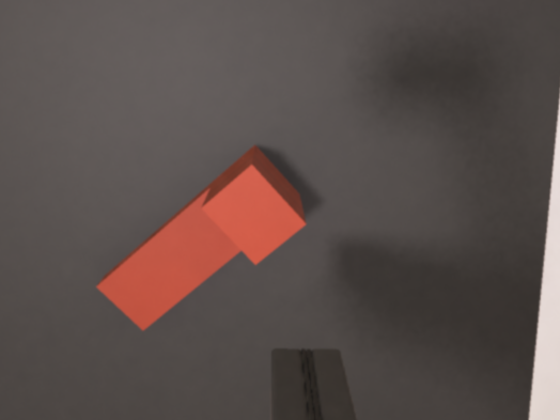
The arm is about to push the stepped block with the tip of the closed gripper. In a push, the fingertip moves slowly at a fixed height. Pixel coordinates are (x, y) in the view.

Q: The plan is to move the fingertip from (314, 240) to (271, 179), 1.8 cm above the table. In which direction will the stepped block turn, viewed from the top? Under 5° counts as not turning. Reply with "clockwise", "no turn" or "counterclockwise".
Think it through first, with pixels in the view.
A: In the view, it goes mostly up.
The center of mass is at (217, 227). Projected to the push's height, it's at (216, 231).
The push's line passes right of the center of mass.
Pushing up, right of the center of mass, turns it counterclockwise.
Answer: counterclockwise
